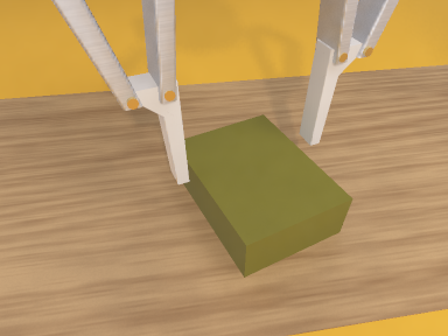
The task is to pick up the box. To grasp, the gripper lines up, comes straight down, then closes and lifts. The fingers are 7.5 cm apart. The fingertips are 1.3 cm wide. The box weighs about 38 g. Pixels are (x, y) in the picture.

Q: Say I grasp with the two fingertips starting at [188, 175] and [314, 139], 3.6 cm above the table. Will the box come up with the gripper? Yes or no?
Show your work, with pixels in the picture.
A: Way in: clear.
Between the pads: nothing. They close 0.8 cm short of it.
Answer: No
